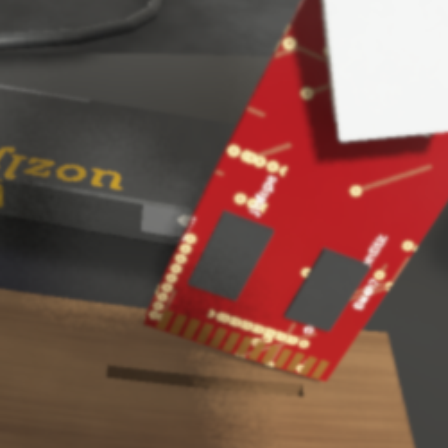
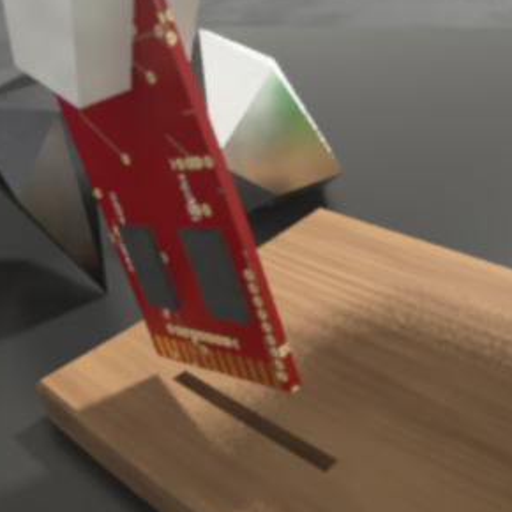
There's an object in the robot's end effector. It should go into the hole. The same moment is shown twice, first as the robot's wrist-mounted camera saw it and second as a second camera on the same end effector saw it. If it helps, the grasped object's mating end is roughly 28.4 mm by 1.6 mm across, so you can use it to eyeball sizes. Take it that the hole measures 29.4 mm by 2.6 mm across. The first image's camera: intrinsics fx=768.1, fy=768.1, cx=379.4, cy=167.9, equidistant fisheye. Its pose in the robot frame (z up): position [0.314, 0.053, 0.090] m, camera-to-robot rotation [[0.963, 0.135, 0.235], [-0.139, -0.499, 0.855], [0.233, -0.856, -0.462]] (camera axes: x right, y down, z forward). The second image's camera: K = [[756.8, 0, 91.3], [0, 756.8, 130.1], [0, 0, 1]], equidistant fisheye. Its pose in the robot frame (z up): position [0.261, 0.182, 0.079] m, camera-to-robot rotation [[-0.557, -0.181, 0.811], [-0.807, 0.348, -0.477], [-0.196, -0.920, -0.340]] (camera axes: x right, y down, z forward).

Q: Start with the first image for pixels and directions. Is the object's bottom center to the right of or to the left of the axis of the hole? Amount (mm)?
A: 3.9 mm right

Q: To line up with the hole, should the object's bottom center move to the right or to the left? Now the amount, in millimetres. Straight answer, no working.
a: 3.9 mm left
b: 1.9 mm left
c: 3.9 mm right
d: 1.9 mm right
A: a

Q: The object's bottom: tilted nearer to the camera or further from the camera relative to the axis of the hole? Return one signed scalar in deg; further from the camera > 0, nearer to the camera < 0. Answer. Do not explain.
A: -3

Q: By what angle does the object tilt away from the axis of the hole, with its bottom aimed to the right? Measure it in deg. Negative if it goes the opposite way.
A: -16

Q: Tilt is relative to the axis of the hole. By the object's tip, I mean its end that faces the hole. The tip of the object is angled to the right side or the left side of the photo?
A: It is angled to the left side.

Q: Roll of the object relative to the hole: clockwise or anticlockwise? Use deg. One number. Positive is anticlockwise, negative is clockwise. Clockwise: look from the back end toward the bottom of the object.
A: 0

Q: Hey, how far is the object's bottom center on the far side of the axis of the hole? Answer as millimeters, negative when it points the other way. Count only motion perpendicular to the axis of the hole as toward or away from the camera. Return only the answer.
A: 0.6

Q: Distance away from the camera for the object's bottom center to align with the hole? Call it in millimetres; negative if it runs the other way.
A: -0.6
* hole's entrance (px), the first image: (205, 382)
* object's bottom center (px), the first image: (236, 352)
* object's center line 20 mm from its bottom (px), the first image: (297, 247)
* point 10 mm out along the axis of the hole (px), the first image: (212, 332)
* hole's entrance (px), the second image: (249, 417)
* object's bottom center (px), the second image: (223, 370)
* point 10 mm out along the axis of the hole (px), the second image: (242, 361)
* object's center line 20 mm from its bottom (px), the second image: (173, 237)
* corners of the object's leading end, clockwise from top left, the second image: (158, 356), (166, 351), (302, 387), (293, 394)
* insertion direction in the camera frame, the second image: [0.20, 0.92, 0.34]
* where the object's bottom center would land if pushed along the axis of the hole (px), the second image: (227, 406)
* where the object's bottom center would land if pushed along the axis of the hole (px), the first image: (231, 383)

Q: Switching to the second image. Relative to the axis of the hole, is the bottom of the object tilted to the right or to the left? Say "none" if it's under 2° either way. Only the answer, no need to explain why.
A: right

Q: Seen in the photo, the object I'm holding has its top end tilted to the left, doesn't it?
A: Yes
